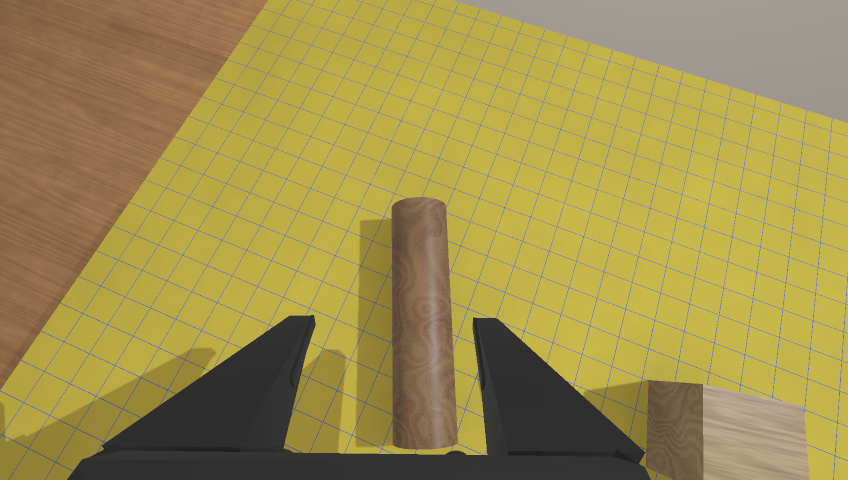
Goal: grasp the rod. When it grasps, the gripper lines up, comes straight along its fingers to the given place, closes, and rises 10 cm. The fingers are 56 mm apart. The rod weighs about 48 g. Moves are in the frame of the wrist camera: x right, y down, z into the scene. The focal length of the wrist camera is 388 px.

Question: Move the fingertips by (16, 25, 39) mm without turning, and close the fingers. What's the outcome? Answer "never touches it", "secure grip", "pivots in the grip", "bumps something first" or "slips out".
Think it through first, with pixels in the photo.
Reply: Open fingertips: (375, 355) and (497, 357)
Their height above the table: 27 mm
Way in: clear.
The fingers overlap it by 6 mm from their tips.
They meet a corner or a slope.
That's too steep for friction to hold.
Answer: slips out
